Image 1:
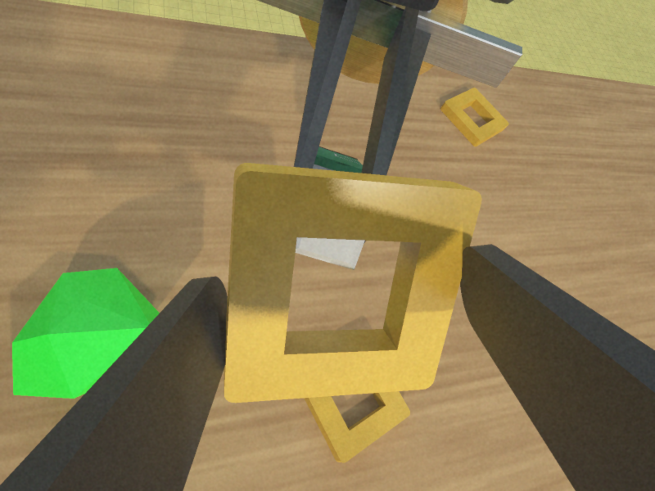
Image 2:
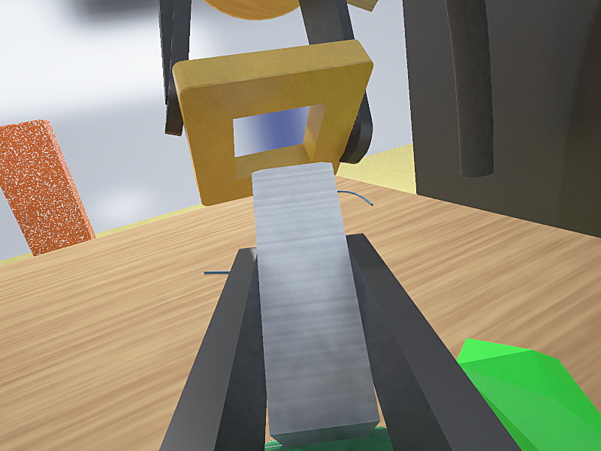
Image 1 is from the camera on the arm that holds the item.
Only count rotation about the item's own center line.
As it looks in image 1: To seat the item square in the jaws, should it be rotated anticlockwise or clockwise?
Anticlockwise

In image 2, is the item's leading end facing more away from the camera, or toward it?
Toward

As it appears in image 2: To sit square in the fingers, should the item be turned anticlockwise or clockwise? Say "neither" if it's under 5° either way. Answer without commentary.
Clockwise

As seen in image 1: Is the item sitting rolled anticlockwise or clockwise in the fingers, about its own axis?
Clockwise
